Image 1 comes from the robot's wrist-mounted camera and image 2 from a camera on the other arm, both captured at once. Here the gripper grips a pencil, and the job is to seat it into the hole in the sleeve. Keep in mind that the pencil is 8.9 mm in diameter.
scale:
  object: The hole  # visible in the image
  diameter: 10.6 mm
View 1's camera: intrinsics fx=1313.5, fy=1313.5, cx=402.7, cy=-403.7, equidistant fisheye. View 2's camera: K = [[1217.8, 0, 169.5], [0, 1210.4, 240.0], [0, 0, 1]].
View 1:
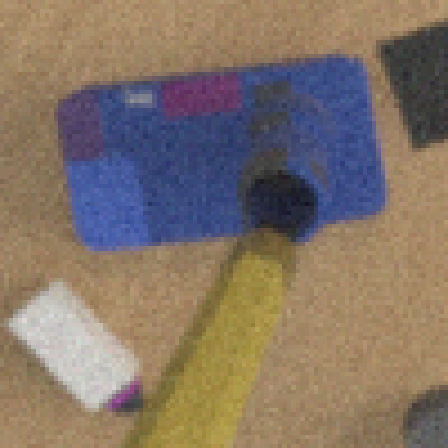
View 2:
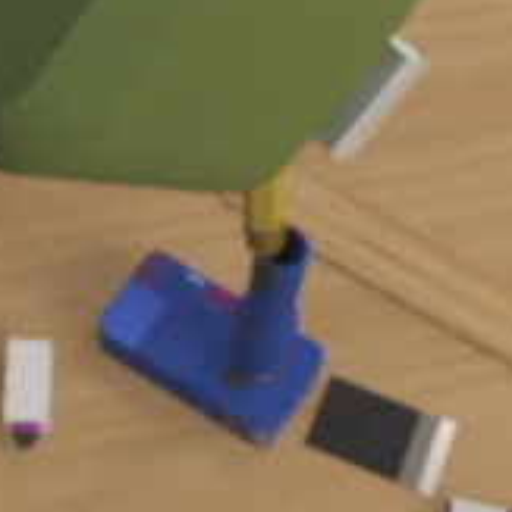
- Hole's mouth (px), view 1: [280, 205]
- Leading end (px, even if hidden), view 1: [264, 258]
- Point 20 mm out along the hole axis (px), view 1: [276, 237]
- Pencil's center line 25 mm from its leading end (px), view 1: [235, 320]
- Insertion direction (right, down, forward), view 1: [-0.06, 0.25, 0.97]
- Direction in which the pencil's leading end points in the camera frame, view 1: [0.03, 0.20, 0.98]
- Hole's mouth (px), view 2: [283, 247]
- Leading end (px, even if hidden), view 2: [264, 241]
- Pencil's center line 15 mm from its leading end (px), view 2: [263, 207]
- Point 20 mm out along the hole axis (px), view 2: [293, 204]
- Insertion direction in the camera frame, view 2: [-0.03, 0.47, 0.88]
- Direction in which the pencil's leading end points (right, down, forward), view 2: [0.08, 0.49, 0.87]
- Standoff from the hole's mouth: 8 mm
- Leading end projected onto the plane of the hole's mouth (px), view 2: [260, 258]
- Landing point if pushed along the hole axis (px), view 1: [266, 245]
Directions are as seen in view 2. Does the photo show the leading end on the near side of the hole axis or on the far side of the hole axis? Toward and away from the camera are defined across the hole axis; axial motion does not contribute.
Near side
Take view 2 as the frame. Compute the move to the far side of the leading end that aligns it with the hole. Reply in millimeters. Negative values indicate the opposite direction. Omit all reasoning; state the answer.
4
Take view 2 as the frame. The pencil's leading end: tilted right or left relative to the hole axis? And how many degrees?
Right, 6°
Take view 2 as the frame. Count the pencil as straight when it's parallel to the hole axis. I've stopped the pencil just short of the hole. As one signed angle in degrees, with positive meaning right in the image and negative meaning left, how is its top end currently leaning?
-6°
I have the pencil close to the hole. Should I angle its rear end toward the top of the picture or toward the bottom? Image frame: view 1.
Top
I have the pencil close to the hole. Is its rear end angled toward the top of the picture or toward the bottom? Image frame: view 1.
Bottom
